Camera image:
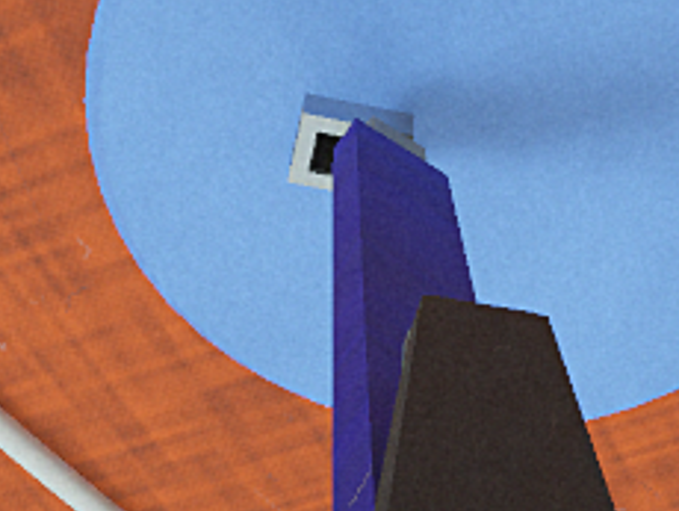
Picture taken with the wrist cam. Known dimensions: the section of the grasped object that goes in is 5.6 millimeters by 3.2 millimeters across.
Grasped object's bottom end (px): (388, 144)
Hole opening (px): (349, 159)
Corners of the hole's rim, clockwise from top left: (319, 134), (389, 148), (379, 183), (311, 169)
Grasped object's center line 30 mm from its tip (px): (403, 276)
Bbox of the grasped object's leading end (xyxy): [352, 114, 424, 175]
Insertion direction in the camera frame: [-0.03, -0.48, 0.88]
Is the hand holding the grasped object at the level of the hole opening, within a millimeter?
Yes
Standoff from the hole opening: 0.8 mm
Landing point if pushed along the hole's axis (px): (388, 139)
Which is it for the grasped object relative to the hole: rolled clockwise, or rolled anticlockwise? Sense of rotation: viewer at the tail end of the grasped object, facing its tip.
Clockwise
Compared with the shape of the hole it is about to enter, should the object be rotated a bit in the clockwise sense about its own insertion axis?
No
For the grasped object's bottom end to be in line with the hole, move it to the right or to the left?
Left
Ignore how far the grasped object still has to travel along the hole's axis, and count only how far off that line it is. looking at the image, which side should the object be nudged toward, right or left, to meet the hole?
left
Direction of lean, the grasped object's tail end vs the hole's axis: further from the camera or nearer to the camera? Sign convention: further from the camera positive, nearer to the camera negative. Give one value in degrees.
-16
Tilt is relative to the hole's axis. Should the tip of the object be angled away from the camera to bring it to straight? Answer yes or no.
no
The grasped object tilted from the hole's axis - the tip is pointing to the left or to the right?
Left
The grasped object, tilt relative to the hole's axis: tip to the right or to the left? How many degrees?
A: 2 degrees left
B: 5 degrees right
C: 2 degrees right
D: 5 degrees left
A
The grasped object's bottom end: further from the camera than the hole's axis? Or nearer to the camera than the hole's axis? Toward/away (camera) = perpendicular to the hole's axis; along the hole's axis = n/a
Nearer
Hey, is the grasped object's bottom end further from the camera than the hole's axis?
No
